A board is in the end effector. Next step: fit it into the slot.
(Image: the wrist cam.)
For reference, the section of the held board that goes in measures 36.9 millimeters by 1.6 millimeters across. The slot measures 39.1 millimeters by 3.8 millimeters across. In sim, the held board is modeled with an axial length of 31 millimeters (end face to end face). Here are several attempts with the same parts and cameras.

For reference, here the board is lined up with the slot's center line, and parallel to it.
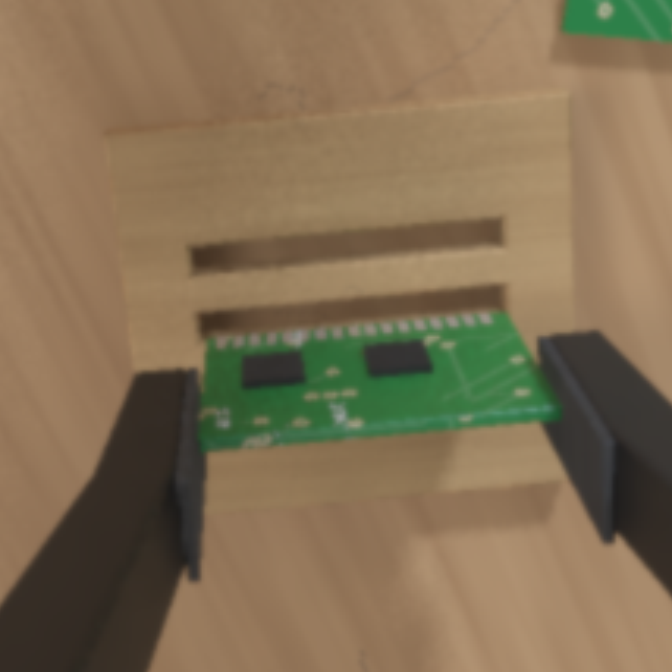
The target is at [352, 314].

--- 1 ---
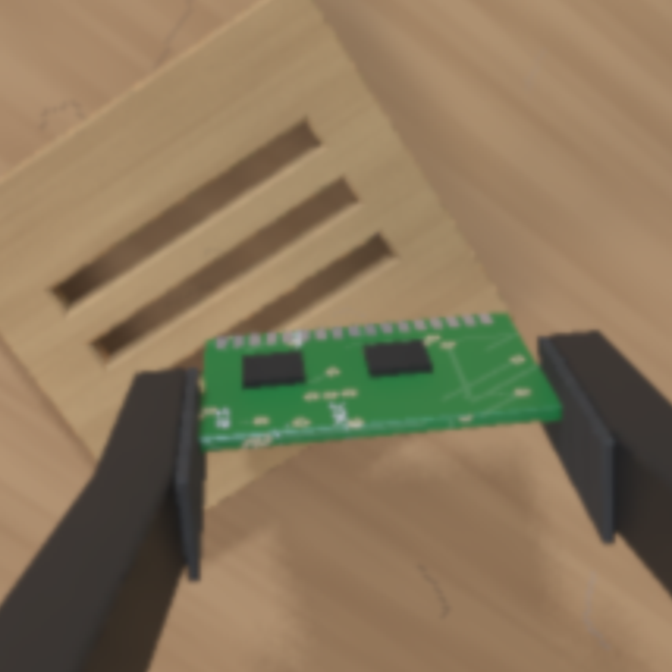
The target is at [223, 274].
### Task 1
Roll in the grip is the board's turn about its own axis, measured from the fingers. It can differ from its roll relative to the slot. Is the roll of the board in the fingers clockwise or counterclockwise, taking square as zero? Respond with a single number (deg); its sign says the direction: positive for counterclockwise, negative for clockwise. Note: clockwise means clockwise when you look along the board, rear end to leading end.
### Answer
0
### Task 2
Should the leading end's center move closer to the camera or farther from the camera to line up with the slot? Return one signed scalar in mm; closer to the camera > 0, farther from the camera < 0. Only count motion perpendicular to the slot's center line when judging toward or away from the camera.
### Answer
6.7
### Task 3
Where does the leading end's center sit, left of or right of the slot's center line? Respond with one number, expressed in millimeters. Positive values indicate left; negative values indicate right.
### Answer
-15.5

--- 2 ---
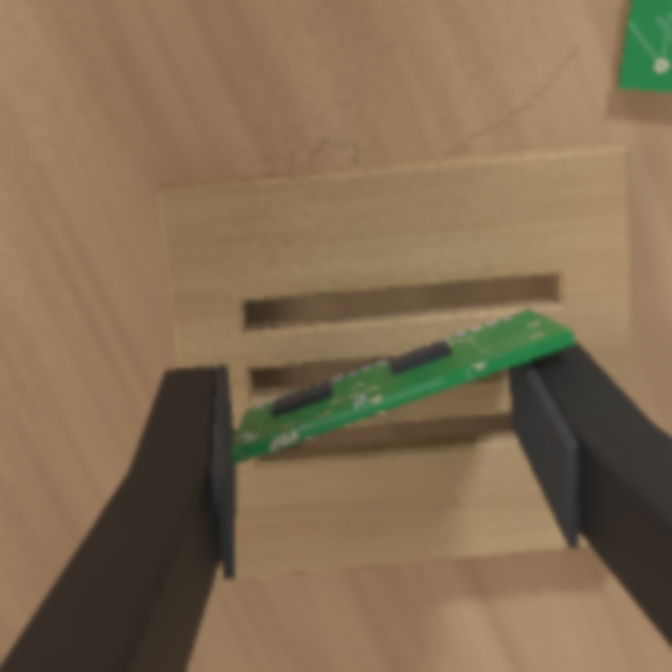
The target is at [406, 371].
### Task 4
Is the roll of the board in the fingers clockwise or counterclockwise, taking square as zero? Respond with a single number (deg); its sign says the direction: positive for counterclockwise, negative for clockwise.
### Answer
15
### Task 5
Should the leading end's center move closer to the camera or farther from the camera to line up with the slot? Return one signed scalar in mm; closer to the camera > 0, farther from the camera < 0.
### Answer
-2.2
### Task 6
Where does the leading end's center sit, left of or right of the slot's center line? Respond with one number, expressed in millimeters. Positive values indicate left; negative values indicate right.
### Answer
2.0

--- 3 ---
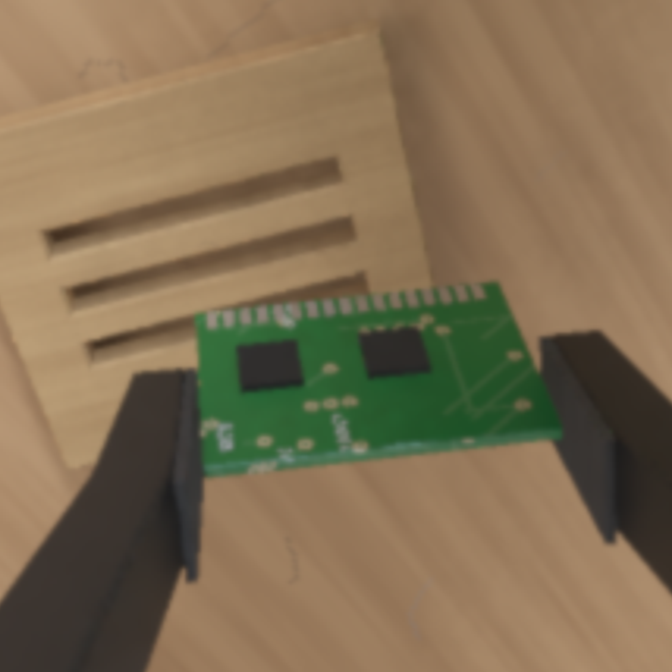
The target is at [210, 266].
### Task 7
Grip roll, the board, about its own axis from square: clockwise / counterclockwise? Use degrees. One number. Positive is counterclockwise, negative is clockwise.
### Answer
0
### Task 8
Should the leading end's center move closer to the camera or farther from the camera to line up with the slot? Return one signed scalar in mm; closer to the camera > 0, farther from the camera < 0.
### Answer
-1.4
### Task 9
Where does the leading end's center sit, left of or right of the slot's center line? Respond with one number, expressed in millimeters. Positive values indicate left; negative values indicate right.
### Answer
-16.3

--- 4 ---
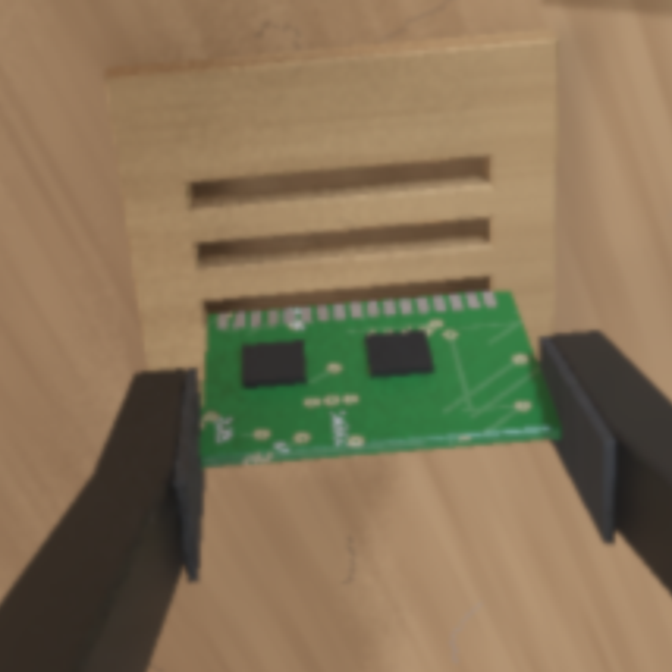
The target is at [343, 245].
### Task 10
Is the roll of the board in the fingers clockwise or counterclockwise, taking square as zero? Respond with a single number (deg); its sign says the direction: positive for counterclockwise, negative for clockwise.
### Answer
0
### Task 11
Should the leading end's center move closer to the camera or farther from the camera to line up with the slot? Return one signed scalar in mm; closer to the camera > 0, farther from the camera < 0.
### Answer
-0.1
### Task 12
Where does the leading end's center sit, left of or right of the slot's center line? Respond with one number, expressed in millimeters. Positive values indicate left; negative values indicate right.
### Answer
-0.7

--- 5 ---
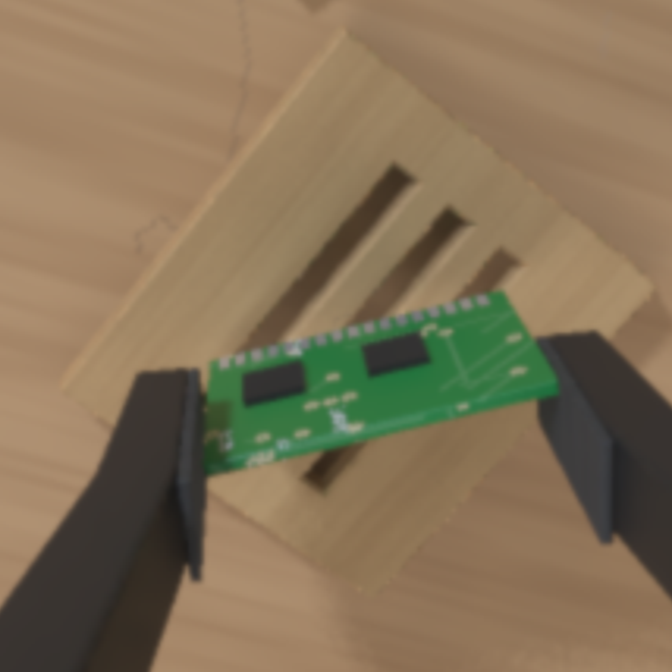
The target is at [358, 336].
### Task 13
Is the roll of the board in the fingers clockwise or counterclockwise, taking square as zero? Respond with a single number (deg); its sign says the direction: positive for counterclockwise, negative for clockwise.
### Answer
9
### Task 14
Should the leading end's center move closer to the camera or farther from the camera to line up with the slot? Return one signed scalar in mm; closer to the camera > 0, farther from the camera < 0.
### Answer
-2.3
